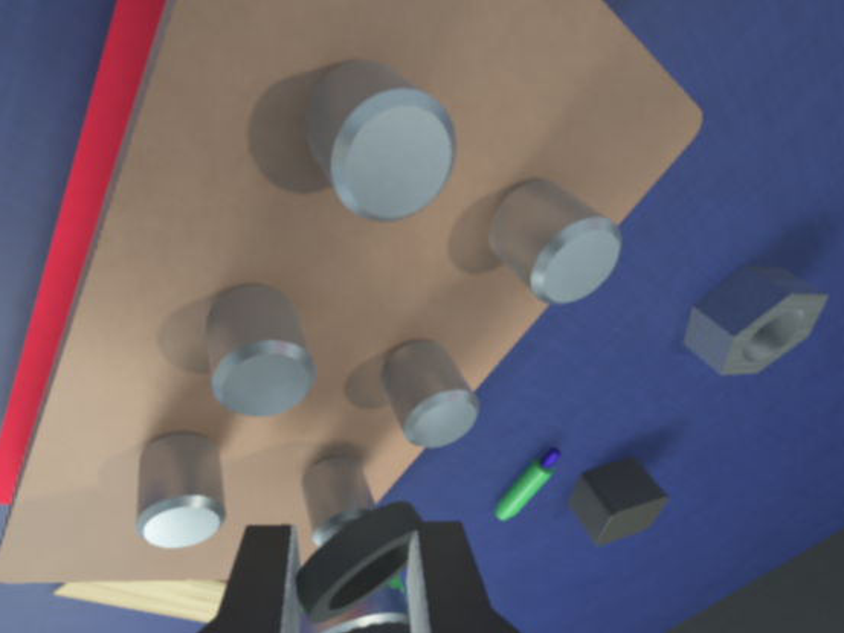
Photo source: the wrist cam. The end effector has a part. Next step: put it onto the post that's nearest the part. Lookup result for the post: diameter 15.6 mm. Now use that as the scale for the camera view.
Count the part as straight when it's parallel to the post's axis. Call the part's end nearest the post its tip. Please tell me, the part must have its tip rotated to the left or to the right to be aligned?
To the right.
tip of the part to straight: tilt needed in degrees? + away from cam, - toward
+10°
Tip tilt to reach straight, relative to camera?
10° away from the camera.
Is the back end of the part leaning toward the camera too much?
No
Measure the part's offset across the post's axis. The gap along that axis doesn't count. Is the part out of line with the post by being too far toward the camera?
Yes
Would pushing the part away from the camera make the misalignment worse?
No
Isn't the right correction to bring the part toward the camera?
No
